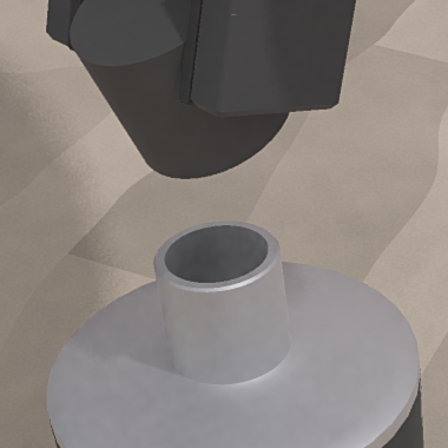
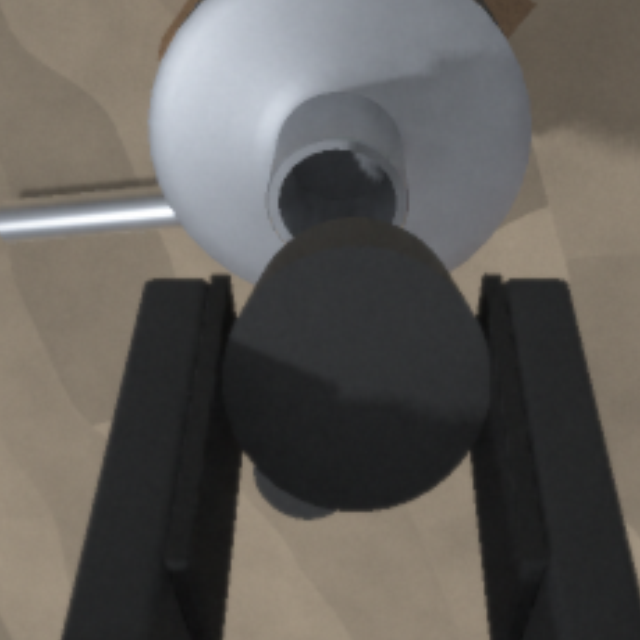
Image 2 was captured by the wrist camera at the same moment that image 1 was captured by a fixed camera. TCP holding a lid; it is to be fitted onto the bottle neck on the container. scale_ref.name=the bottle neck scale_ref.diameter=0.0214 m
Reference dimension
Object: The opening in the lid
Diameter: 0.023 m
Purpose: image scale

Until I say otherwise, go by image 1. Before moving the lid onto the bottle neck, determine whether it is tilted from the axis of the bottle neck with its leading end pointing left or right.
right
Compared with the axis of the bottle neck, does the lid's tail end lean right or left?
left
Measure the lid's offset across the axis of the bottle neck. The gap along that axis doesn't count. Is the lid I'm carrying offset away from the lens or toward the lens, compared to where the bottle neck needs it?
It's offset away from the lens.
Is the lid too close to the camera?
No.
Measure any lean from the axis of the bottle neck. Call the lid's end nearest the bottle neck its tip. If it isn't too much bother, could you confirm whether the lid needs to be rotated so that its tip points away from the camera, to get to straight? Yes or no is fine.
No
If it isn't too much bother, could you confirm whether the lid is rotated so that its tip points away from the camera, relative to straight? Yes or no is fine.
Yes
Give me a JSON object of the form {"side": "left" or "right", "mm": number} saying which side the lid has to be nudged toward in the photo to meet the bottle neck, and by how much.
{"side": "left", "mm": 3}
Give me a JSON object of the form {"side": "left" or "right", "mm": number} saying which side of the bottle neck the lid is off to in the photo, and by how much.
{"side": "right", "mm": 3}
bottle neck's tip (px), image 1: (216, 253)
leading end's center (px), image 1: (216, 118)
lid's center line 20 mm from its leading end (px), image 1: (163, 24)
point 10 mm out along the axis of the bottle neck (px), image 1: (208, 202)
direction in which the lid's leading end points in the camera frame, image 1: [0.33, 0.61, 0.72]
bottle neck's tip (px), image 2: (337, 203)
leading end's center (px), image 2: (355, 321)
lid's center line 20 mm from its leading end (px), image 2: (356, 367)
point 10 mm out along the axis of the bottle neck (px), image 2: (336, 236)
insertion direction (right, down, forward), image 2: [0.00, -0.39, 0.92]
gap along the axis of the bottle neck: 22 mm
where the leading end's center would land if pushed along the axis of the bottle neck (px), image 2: (355, 237)
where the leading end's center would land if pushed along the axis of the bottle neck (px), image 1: (232, 233)
